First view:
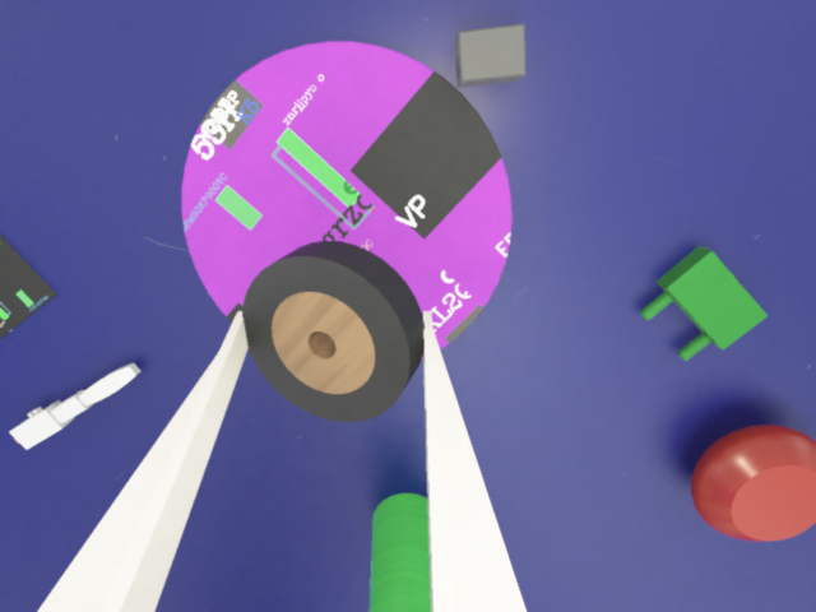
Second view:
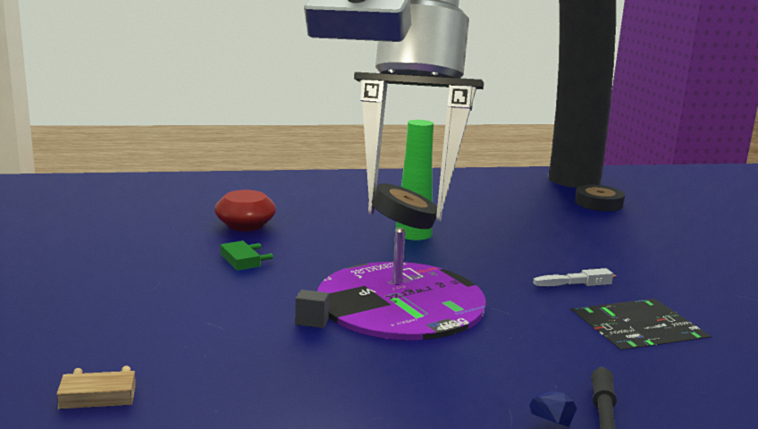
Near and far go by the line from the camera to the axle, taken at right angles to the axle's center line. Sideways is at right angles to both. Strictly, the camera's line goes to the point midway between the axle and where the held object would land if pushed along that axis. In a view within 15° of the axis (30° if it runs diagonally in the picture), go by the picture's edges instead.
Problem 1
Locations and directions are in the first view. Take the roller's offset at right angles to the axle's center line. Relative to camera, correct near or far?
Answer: Near

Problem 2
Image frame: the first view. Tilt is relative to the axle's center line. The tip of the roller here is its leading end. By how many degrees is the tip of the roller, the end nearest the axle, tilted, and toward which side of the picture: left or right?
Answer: 13° to the right

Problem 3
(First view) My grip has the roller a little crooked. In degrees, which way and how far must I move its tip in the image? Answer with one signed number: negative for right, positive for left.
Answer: 13°

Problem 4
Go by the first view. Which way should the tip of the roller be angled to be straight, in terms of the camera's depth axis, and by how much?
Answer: Away from the camera, 14°

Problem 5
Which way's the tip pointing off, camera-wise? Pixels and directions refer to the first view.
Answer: Toward the camera.
